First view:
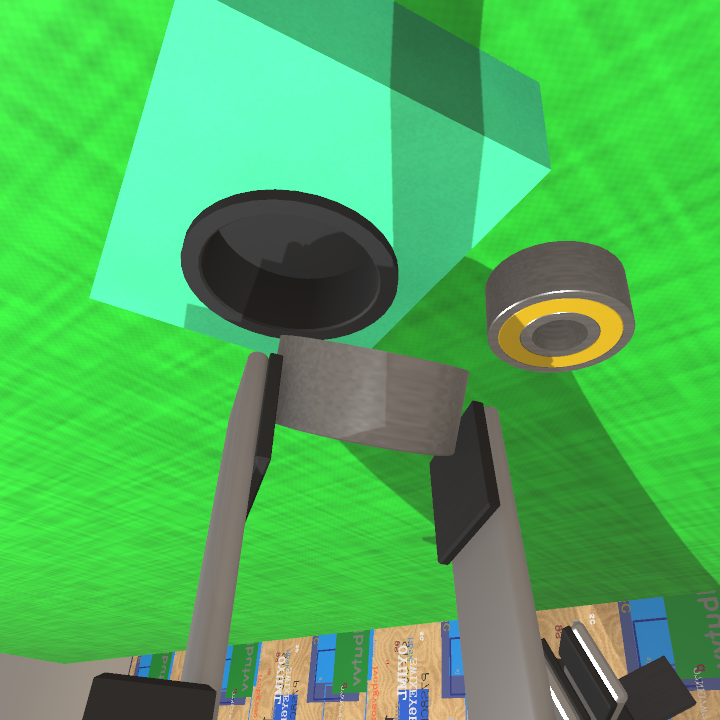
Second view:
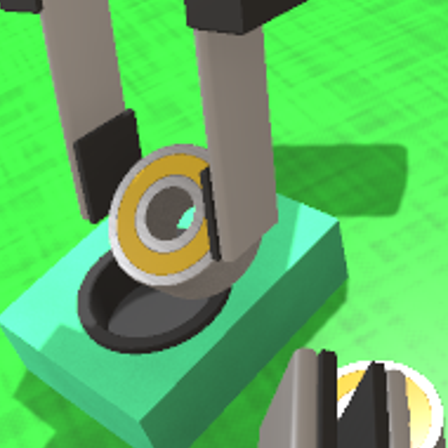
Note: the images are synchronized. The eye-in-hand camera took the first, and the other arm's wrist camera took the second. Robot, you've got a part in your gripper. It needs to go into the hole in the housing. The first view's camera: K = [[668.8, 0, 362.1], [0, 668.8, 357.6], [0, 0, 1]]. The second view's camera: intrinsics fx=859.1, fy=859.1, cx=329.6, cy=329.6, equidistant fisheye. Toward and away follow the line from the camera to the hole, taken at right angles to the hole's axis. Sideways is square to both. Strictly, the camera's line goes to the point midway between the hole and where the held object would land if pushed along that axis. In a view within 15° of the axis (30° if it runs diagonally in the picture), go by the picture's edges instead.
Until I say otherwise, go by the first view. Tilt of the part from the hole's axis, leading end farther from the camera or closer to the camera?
Closer
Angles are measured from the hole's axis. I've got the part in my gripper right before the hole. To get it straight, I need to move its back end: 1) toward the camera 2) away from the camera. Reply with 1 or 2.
1
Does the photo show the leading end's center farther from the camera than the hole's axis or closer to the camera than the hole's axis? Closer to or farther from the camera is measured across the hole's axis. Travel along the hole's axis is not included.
Closer
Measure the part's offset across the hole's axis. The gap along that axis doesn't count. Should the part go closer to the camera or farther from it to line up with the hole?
Farther
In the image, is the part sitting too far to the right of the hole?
Yes
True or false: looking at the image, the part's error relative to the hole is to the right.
True
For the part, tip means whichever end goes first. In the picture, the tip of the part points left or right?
right
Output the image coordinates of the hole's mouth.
(290, 279)
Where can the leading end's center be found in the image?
(374, 354)
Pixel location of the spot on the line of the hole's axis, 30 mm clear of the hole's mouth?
(271, 400)
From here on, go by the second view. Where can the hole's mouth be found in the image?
(152, 284)
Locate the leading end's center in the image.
(199, 230)
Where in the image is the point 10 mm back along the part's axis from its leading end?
(181, 220)
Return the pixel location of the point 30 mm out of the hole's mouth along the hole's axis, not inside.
(120, 208)
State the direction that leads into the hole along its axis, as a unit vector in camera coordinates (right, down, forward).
[0.14, 0.63, 0.76]
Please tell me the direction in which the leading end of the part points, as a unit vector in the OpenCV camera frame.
[0.34, 0.16, 0.93]
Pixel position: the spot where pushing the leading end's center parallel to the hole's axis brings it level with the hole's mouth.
(216, 280)
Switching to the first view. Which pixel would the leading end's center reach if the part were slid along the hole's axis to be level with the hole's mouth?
(379, 276)
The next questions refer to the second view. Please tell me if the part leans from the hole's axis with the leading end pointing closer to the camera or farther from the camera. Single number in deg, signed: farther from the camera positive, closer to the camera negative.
23
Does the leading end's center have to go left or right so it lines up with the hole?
Left
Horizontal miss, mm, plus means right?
18 mm
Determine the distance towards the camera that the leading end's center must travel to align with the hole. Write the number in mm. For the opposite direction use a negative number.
-8
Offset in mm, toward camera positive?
8 mm
